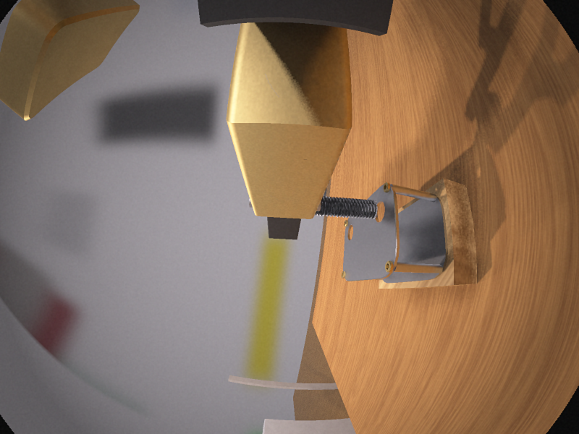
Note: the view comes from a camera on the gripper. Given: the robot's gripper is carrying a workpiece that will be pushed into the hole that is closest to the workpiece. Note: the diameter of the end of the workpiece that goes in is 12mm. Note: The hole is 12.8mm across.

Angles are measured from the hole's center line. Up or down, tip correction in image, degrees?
Down 4°
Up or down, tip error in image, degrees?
Up 4°
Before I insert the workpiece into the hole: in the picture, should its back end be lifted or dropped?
Lifted
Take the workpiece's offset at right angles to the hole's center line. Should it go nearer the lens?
Yes
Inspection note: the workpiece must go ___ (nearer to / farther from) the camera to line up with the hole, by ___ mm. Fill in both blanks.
Nearer to, 3 mm
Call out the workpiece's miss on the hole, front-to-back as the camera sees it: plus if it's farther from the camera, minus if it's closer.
+3 mm
